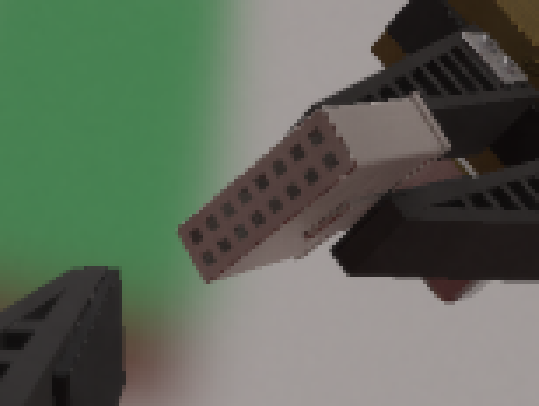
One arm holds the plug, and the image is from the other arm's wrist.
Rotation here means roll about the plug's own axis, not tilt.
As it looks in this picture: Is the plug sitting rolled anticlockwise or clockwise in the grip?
Clockwise

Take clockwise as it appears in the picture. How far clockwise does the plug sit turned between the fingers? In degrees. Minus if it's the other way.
8.6

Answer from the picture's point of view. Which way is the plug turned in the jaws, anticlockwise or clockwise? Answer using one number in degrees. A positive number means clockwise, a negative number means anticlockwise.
8.6

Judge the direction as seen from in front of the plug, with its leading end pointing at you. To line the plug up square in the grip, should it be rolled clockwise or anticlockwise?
Anticlockwise
